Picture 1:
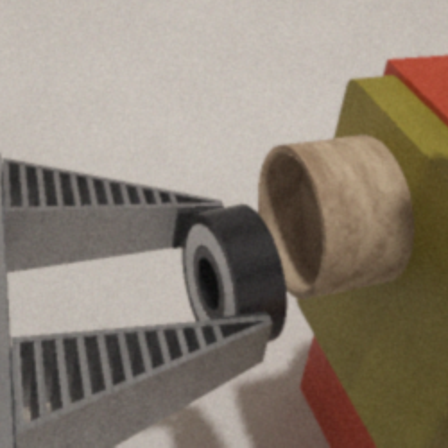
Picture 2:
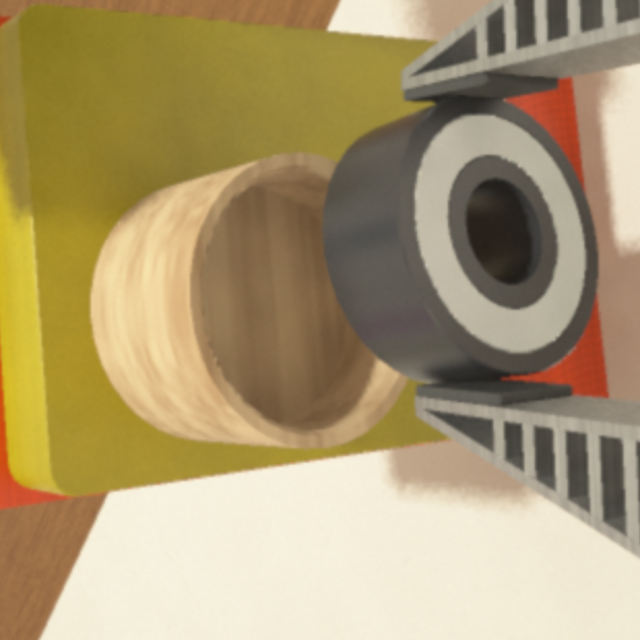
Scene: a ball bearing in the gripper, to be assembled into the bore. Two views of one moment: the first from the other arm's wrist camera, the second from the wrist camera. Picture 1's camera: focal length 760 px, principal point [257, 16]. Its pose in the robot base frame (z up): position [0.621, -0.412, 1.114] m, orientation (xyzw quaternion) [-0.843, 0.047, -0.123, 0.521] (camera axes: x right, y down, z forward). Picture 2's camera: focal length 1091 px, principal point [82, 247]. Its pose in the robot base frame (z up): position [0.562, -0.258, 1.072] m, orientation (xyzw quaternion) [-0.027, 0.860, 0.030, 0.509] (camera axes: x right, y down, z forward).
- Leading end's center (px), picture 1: [253, 271]
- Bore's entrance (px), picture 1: [288, 220]
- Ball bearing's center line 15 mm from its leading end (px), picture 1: [208, 283]
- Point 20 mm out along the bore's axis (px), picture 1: [229, 230]
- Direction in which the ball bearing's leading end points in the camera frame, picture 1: [0.88, -0.08, 0.47]
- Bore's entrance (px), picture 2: [312, 298]
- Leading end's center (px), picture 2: [425, 250]
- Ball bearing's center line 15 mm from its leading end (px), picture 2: [504, 231]
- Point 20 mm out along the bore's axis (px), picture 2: [405, 288]
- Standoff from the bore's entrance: 12.5 mm
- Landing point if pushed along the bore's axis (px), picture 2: [368, 259]
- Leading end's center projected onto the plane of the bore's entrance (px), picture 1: [289, 264]
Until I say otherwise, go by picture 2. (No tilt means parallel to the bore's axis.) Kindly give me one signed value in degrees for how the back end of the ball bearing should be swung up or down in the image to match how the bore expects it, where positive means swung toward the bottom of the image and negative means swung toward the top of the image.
+5°
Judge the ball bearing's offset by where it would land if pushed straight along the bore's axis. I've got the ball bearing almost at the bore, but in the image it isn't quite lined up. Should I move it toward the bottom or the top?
bottom
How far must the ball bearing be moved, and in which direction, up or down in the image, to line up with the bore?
5.2 mm down
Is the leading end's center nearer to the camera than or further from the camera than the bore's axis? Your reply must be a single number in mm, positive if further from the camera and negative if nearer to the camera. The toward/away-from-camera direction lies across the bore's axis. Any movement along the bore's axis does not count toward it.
12.8
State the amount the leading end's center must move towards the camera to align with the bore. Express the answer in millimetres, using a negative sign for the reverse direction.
12.8
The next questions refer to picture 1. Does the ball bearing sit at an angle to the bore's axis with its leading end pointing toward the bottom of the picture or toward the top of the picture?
Up
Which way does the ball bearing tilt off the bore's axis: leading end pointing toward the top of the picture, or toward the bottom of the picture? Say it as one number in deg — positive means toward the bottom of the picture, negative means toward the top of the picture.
-4
